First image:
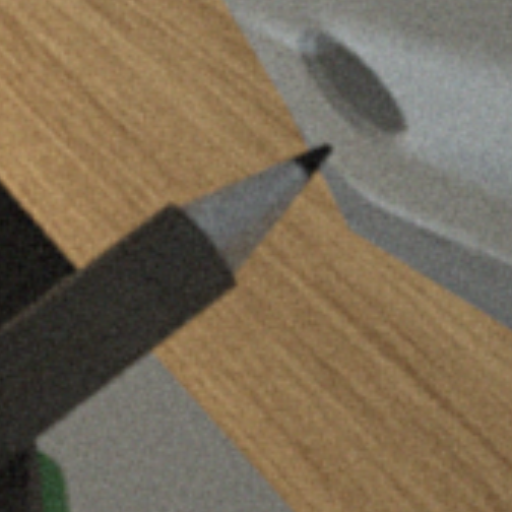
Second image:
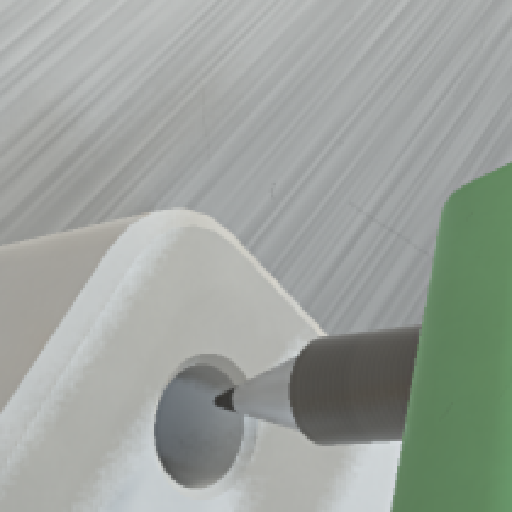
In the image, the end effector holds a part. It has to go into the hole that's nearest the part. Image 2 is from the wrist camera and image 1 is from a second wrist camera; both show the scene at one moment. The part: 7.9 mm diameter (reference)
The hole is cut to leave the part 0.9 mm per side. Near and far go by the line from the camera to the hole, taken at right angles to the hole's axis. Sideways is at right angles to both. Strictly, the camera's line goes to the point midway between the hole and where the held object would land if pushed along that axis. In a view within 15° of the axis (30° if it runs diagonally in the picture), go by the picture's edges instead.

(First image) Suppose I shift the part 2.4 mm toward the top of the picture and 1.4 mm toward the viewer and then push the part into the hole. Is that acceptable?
Yes. It's already straight, so go ahead.
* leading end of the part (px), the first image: (329, 146)
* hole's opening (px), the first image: (351, 89)
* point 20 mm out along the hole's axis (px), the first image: (153, 239)
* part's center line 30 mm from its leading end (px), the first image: (26, 376)
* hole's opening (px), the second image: (206, 425)
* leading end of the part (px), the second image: (217, 401)
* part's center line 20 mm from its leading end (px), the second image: (391, 384)
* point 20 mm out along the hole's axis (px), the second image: (374, 410)
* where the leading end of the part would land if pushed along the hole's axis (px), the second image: (186, 404)
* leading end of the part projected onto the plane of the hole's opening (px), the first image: (367, 117)

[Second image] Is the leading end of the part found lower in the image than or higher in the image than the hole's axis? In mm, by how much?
higher, 1.8 mm
